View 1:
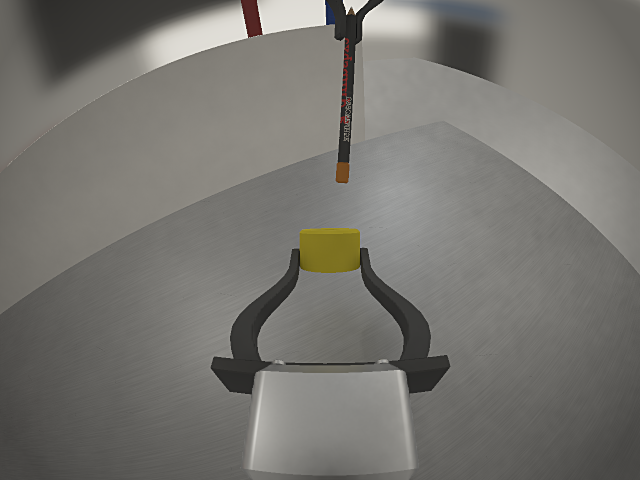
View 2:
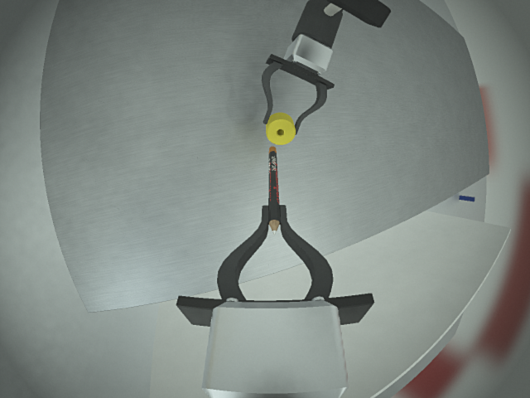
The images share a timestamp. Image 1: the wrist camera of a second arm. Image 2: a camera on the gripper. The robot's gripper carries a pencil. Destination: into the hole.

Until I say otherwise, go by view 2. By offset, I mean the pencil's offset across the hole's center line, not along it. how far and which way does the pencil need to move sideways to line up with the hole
10.5 mm right
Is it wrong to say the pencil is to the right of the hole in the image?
Yes
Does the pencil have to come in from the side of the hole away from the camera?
Yes
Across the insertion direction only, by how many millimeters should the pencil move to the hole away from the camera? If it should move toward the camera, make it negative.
-4.0 mm
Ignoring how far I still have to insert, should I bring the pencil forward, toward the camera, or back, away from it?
I should bring it forward.
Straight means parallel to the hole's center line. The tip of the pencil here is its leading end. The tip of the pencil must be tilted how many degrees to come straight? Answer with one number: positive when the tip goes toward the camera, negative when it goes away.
+9.5°
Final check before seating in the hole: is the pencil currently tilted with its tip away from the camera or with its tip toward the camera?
It is tilted with its tip 9.5° away from the camera.
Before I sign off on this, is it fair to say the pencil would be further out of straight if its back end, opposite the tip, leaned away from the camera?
No
